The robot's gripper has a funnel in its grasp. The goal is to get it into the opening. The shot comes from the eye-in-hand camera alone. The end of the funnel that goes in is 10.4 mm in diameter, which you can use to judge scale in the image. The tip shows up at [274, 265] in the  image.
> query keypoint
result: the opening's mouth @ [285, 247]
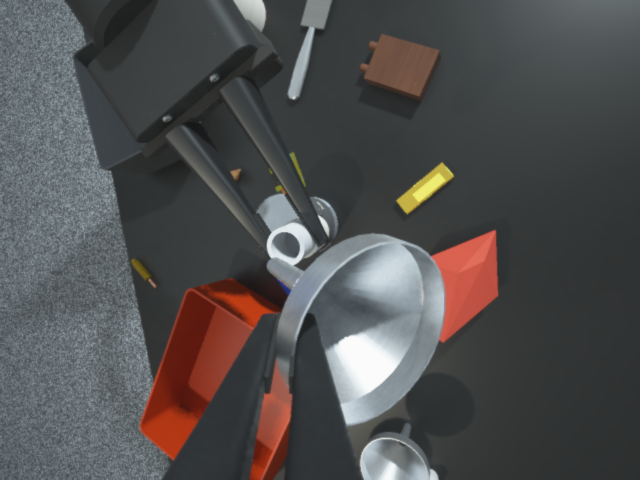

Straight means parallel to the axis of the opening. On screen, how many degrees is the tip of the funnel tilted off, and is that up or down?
4°, up

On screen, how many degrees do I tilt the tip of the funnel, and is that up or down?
4°, down

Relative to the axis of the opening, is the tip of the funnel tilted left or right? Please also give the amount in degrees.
left, 47°

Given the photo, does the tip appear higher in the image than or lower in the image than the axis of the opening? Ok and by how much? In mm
lower, 6 mm

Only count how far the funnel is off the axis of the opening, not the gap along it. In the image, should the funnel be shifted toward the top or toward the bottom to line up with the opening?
Toward the top

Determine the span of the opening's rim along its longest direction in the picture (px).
31 px

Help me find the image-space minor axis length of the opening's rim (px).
28 px

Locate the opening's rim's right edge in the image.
[300, 247]

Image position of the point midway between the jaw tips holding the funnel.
[288, 319]

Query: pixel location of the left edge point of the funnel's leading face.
[267, 266]

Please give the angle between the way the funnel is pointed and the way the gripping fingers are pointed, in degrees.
31°

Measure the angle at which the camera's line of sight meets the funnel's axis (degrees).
31°

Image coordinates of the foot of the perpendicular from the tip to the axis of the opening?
[275, 252]

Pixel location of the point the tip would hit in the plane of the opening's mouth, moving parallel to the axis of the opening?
[284, 258]

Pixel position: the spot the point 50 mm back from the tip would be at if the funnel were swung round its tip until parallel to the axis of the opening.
[223, 299]
